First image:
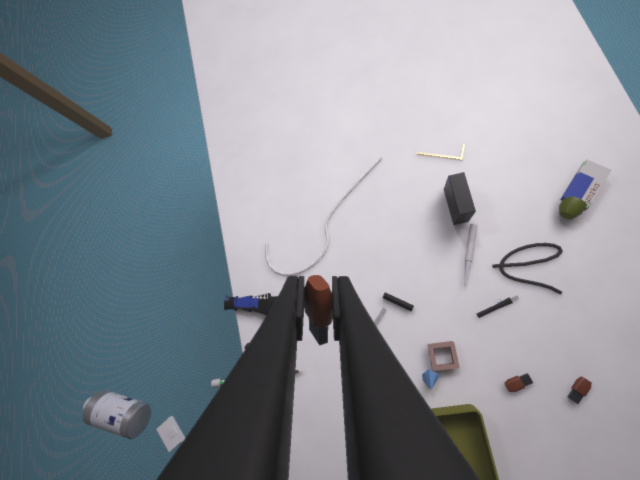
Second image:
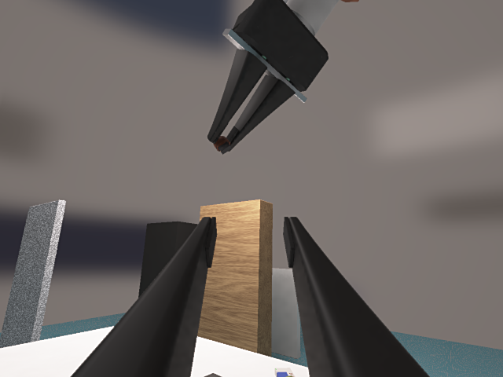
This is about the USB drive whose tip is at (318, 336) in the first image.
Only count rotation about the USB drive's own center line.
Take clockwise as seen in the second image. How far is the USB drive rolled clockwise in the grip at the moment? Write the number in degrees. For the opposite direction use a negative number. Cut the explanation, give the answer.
26
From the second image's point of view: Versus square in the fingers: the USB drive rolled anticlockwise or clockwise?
Clockwise
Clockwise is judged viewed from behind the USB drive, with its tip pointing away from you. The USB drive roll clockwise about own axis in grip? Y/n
No
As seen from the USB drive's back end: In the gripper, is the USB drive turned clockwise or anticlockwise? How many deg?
Anticlockwise, 26 degrees
